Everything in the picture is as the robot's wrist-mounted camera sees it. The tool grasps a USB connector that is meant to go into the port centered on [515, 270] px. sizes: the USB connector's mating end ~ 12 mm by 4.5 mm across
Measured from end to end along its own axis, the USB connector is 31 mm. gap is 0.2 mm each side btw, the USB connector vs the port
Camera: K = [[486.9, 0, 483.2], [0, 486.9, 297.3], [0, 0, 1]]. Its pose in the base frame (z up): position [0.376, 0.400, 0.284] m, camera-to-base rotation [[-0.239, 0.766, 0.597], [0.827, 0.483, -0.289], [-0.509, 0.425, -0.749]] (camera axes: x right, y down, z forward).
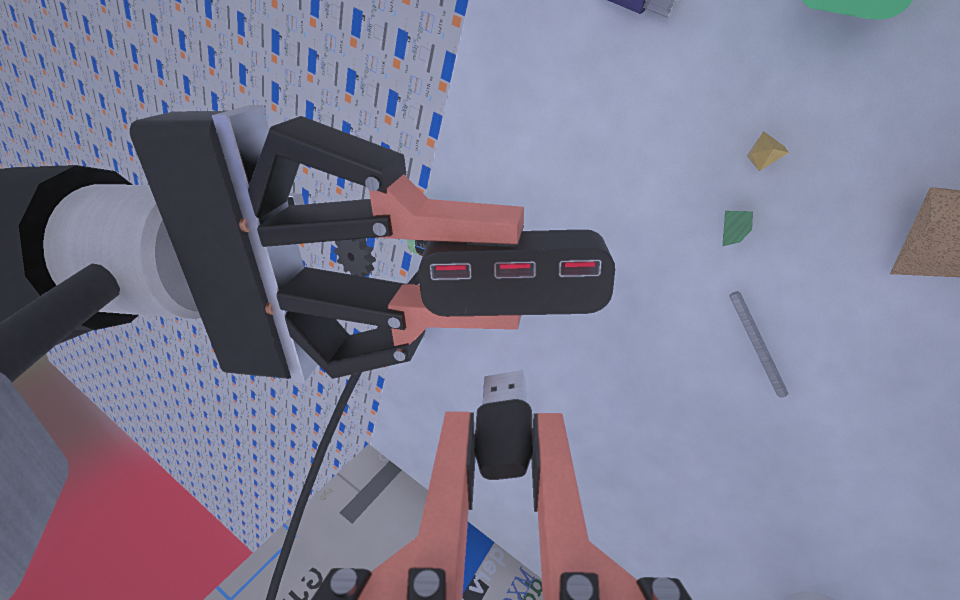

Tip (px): (505, 377)
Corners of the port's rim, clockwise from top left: (495, 263), (534, 262), (534, 276), (496, 277)
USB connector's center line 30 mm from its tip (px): (502, 468)
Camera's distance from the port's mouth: 15.8 cm
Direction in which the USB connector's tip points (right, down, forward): [0.05, -0.65, 0.76]
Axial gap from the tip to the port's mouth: 25.5 mm
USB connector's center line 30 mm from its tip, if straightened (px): (506, 454)
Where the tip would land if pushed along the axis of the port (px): (504, 330)

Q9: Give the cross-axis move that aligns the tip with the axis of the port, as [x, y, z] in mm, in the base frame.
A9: [-23.3, -4.0, -1.3]

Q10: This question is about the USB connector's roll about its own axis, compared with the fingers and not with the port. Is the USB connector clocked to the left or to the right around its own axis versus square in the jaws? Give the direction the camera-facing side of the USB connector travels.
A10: Left

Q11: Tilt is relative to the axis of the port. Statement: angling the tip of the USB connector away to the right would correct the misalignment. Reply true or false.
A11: false

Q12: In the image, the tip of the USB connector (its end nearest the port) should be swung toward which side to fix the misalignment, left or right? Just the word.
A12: left

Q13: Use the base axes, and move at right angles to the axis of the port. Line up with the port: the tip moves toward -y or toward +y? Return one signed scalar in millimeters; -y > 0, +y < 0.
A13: 4.0

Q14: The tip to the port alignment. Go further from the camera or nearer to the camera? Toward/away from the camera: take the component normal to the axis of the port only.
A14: Nearer

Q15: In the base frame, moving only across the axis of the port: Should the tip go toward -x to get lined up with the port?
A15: Yes

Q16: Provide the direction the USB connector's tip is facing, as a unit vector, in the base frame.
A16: [-0.06, -0.49, -0.87]

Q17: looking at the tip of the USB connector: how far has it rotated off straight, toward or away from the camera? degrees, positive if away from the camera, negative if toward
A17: -11°

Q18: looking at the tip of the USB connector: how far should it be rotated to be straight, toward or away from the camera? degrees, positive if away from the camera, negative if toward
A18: +11°

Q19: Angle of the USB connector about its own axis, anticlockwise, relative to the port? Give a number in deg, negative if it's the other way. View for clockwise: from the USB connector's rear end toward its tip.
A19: 14

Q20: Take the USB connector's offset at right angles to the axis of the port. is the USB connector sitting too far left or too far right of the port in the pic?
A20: too far left
